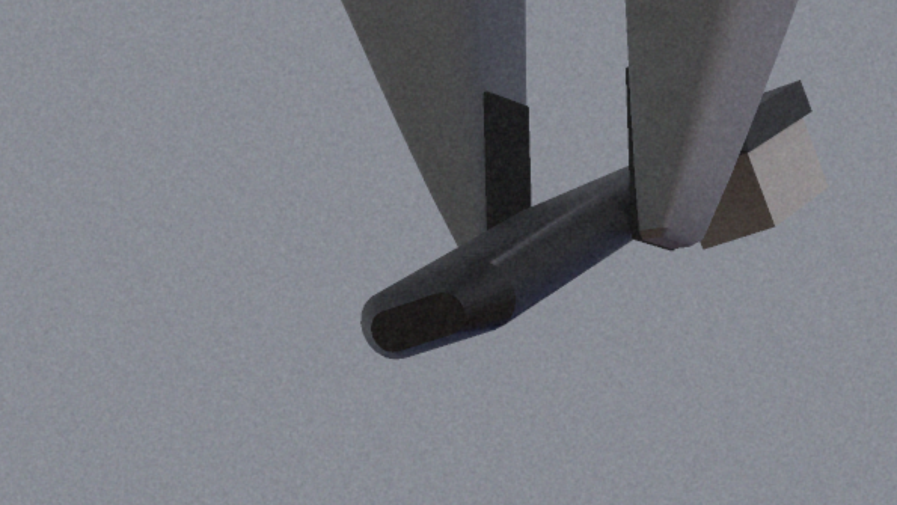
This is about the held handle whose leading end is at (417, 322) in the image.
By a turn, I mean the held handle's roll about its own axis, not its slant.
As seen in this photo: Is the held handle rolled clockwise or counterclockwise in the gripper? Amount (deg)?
9° counterclockwise
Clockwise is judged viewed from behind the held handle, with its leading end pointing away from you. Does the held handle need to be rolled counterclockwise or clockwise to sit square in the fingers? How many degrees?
9° counterclockwise
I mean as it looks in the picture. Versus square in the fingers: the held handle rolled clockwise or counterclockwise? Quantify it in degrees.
9° counterclockwise
